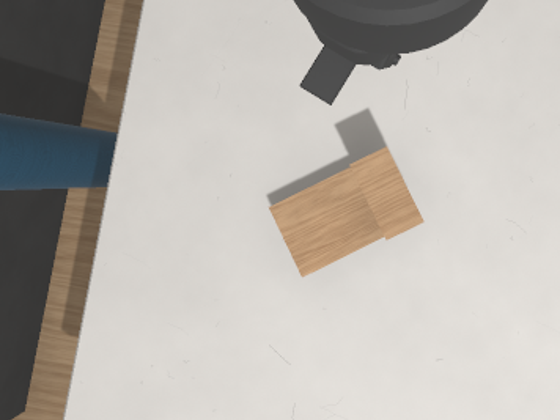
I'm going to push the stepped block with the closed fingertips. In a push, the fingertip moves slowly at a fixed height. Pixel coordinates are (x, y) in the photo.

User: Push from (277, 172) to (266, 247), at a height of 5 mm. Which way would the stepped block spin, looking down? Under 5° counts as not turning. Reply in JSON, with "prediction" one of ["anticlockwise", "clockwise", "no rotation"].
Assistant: {"prediction": "anticlockwise"}
